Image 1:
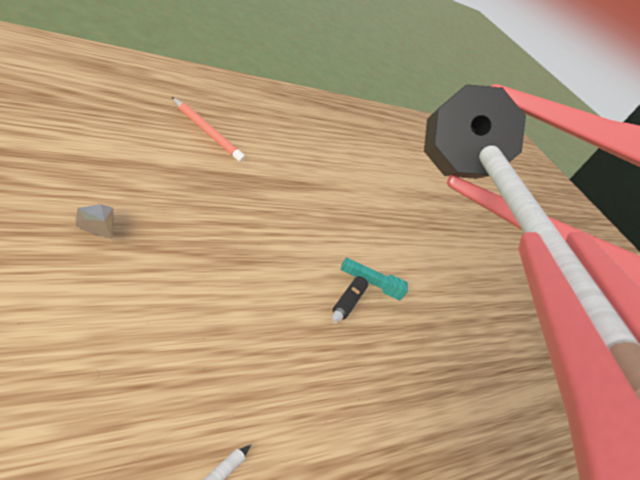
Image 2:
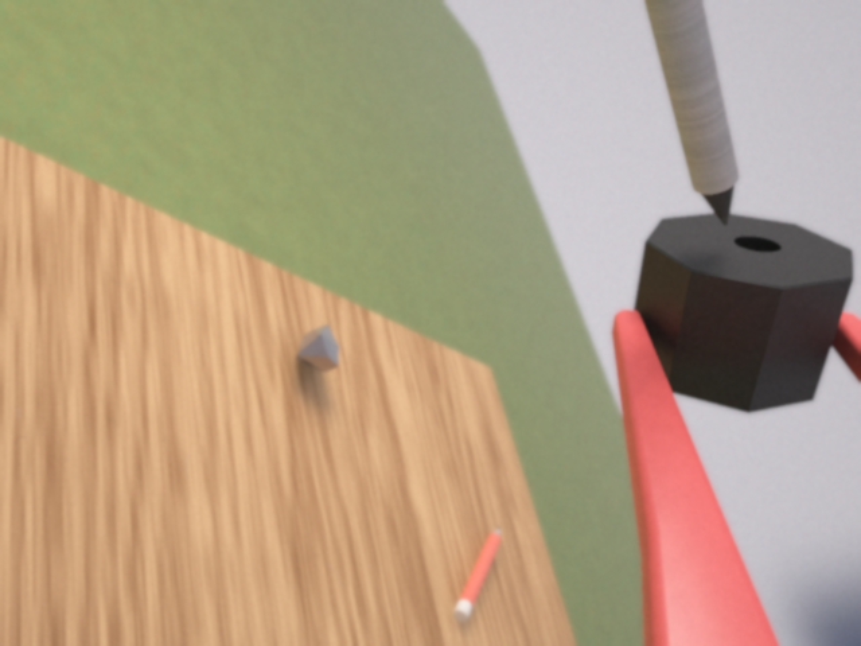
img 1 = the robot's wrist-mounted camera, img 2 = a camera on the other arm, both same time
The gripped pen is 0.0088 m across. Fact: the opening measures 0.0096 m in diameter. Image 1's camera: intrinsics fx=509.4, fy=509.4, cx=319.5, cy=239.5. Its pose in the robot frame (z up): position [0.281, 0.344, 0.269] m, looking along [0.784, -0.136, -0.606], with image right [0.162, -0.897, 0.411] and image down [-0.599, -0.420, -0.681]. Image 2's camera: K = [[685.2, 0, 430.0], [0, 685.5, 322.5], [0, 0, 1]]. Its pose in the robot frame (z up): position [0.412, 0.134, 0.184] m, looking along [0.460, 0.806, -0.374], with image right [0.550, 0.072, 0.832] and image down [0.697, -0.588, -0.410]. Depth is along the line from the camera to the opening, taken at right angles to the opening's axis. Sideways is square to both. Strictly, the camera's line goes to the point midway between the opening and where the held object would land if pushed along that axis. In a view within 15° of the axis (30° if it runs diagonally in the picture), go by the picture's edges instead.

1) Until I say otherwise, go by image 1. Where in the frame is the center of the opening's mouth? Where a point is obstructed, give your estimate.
x=481, y=125
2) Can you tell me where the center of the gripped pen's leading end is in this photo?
x=483, y=146
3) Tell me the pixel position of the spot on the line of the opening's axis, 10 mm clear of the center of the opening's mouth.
x=487, y=121
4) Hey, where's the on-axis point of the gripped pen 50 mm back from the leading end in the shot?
x=517, y=197
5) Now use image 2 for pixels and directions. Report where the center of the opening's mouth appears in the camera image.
x=757, y=243
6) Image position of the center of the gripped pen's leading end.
x=725, y=224
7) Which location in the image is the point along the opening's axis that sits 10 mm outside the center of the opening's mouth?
x=768, y=199
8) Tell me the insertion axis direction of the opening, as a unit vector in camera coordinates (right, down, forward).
[-0.01, 0.88, 0.47]
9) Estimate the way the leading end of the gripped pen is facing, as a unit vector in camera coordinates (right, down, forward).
[0.43, 0.70, 0.57]
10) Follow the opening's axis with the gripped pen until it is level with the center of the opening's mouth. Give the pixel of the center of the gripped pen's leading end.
x=719, y=249
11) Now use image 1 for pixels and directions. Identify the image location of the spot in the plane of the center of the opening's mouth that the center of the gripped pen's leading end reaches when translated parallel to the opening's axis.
x=480, y=147
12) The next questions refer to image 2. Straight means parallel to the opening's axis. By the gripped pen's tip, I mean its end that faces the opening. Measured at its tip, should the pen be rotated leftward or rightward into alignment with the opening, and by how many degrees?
Leftward, 18°
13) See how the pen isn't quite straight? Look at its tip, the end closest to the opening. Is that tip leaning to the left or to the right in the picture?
Right
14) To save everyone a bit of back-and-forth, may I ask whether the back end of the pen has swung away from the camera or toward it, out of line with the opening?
Toward
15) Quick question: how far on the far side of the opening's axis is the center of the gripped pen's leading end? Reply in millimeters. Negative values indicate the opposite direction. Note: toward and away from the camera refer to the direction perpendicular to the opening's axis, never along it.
-7.3
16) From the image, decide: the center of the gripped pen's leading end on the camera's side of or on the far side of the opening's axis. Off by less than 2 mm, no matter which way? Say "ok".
Camera's side
